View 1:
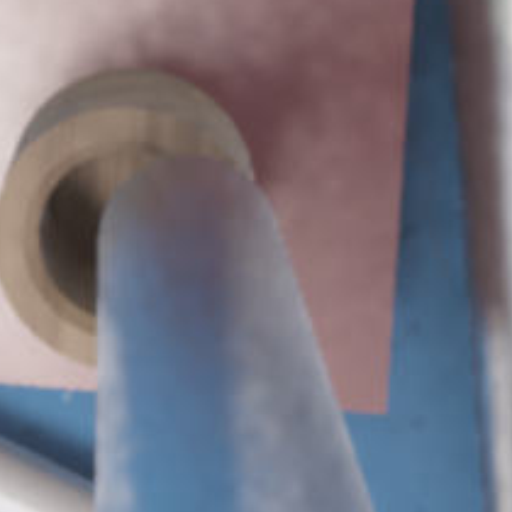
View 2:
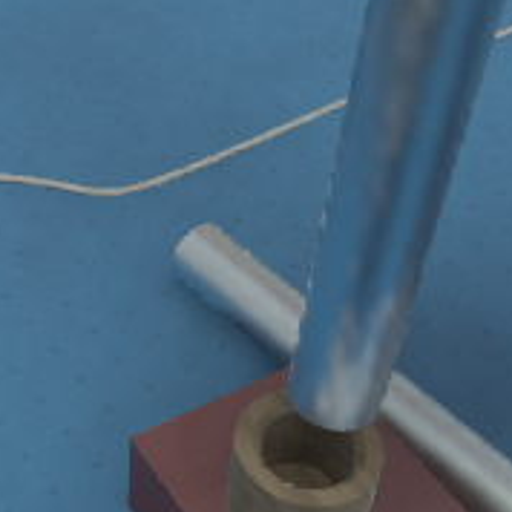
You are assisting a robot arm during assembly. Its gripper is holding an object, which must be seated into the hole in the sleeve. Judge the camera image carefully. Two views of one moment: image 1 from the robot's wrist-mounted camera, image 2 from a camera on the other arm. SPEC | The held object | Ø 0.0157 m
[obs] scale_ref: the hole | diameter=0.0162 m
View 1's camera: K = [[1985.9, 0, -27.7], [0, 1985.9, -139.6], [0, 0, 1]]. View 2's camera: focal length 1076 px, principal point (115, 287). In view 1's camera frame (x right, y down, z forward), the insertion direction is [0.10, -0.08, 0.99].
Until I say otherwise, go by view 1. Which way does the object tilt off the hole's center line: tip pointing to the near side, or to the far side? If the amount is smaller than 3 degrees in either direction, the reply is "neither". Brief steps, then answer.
If it were straight, the object would be seen about 16° from end-on
It's seen about 15° from end-on
Its back end leans 16 - 15 = 1° to the near side, so its tip points to the far side
So: neither
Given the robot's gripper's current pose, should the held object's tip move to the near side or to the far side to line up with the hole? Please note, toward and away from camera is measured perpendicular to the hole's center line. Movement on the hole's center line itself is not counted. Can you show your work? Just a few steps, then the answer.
View 1: tip at (189, 243), hole at (125, 241)
View 2: tip at (334, 393), hole at (309, 444)
Let g be the gap along the axis, d the offset away from view 1's camera, and s the offset to the right in view 1
s ≈ 5.6 mm
In view 1 it looks -0.5 mm out along the axis: 0.27 g + 0.96 d - 0.05 s = -0.5
In view 2 it looks 9.0 mm out along the axis: 0.62 g - 0.53 d + 0.57 s = 9.0
Solving: g = 7.4 mm, d = -2.3 mm
So: far side
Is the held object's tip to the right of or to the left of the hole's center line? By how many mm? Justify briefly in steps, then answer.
Tip at (189, 243), hole at (125, 241)
Gap along the axis ≈ 7.3 mm
Pushed straight in, it lands at (188, 220)
Its miss has a component of 62.3 px right
Scale that way ≈ 11.04 px/mm
Offset = 62.3 / 11.04 = 5.6 mm
So: right, 5.6 mm
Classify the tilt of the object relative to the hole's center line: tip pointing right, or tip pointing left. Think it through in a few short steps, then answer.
Tip at (189, 243)
50 mm back along its center line: (222, 457)
If it were straight, that would be at (192, 463)
The difference has a component of 29.6 px right
At about 16.21 px/mm, that's 29.6 / 16.21 = 1.8 mm
Its back end leans asin(1.8 / 50) = 2° that way, so its tip points left
So: left
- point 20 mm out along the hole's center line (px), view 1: (118, 308)
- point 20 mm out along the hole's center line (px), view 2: (326, 364)
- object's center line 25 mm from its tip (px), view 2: (363, 281)
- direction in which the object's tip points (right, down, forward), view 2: [-0.03, 0.73, 0.68]
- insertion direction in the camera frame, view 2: [-0.01, 0.71, 0.70]
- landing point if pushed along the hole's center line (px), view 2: (327, 421)
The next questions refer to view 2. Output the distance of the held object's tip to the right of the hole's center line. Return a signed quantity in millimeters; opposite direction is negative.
2.2
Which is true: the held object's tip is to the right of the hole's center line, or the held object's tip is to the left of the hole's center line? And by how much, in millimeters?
right, 2.2 mm
